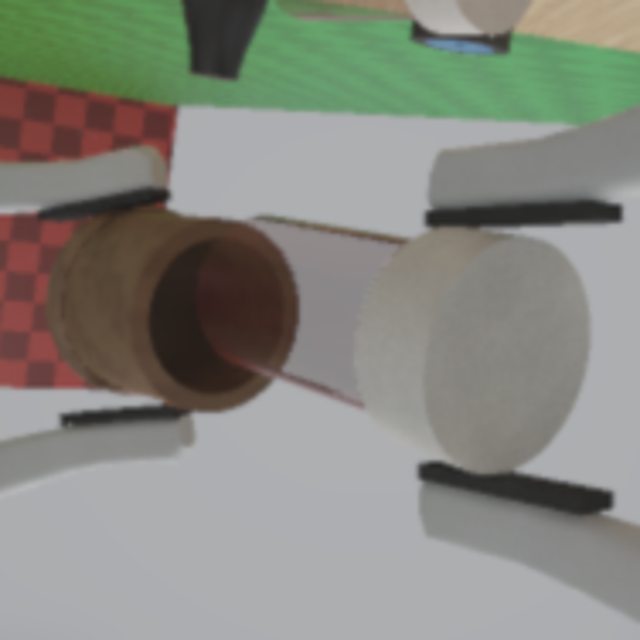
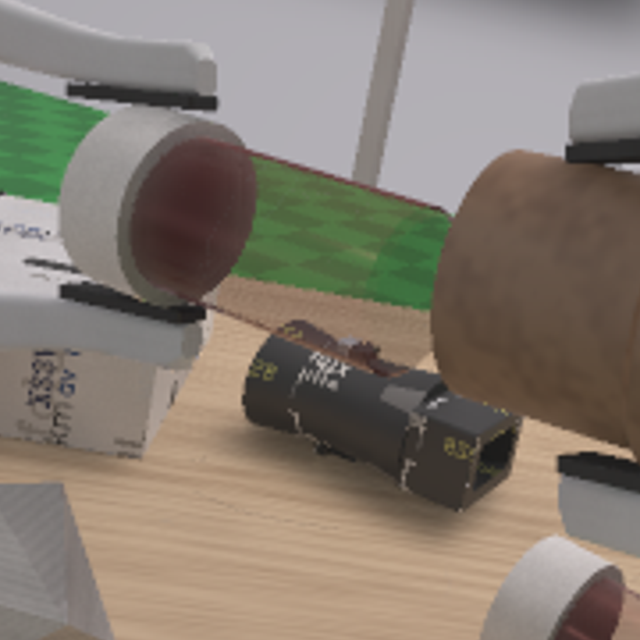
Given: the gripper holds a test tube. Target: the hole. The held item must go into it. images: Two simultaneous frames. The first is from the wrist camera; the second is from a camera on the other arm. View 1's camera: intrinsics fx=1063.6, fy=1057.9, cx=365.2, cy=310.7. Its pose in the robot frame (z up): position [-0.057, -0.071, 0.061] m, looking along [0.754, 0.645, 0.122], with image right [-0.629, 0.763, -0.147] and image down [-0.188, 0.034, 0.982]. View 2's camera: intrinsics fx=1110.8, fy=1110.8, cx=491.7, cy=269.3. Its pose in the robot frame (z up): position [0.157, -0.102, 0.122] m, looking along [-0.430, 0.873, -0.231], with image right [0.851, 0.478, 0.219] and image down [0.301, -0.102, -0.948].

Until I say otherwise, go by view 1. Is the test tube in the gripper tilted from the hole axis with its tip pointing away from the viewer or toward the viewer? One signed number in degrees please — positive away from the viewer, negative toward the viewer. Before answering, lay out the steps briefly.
If it were straight, the test tube would be seen about 35° from end-on
It's seen about 35° from end-on
Its tail end leans 35 - 35 = 0°
Final answer: 0
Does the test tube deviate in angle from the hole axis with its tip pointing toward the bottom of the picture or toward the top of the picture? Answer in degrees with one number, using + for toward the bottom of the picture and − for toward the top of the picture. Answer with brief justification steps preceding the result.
Tip at [260, 290]
50 mm back along its center line: [482, 349]
If it were straight, that would be at [484, 327]
The difference has a component of 22.3 px toward the bottom of the picture
At about 7.93 px/mm, that's 22.3 / 7.93 = 2.8 mm
Its tail end leans asin(2.8 / 50) = 3° that way, so its tip points toward the top of the picture
Final answer: -3
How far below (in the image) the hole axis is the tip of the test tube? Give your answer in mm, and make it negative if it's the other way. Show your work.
Tip at [260, 290], hole at [219, 316]
Gap along the axis ≈ 11.6 mm
Pushed straight in, it lands at [221, 284]
Its miss has a component of 31.5 px toward the top of the picture
Scale that way ≈ 5.86 px/mm
Offset = 31.5 / 5.86 = 5.4 mm
Final answer: -5.4
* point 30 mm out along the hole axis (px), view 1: [327, 338]
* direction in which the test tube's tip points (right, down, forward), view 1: [-0.64, -0.16, 0.75]
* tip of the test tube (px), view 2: [419, 294]
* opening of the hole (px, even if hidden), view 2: [499, 275]
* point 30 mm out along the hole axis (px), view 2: [319, 228]
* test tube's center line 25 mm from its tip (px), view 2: [280, 246]
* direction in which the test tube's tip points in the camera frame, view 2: [0.85, 0.28, -0.44]
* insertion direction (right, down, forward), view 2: [0.87, 0.22, -0.45]
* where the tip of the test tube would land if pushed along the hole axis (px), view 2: [492, 314]
